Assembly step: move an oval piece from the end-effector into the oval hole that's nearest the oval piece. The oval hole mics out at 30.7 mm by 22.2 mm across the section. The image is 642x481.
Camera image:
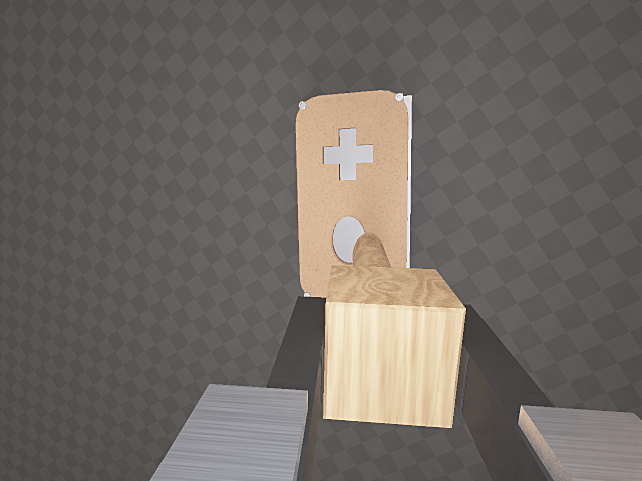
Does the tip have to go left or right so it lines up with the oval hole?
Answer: Left

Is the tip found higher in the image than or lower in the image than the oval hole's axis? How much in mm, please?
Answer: Lower, 7.9 mm

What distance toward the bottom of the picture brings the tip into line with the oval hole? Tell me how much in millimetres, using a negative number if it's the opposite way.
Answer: -7.9

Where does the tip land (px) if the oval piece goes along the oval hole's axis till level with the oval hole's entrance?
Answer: [369, 253]

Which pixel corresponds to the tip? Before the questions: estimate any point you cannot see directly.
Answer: [368, 254]

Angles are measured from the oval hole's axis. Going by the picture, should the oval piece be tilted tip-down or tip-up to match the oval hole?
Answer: tip-down

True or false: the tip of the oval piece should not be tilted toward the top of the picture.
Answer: True

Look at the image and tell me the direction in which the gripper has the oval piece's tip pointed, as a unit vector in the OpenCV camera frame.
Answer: [0.08, -0.21, 0.97]

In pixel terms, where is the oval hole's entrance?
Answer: [348, 240]

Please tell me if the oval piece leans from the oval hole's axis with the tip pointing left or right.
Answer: Left

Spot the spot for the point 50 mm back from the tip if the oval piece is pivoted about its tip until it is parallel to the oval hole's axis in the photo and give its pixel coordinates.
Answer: [356, 274]

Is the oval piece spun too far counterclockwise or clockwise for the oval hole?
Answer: Clockwise

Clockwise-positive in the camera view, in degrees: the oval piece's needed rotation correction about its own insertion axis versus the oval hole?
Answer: -3.0°

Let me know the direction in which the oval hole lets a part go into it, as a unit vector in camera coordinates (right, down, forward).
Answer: [0.25, -0.13, 0.96]

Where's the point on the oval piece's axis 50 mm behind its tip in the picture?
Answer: [374, 283]
